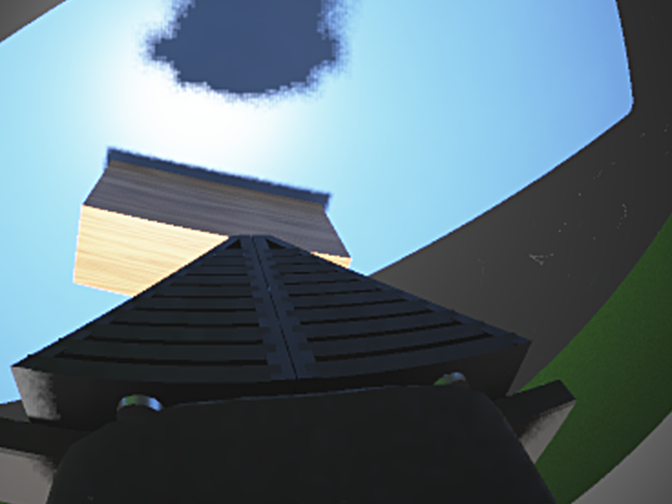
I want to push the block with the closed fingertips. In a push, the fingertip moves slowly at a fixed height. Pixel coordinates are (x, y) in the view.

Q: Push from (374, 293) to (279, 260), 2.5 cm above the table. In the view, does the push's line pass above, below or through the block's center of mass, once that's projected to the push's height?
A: Through it

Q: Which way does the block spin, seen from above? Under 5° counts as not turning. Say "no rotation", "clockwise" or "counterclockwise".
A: no rotation
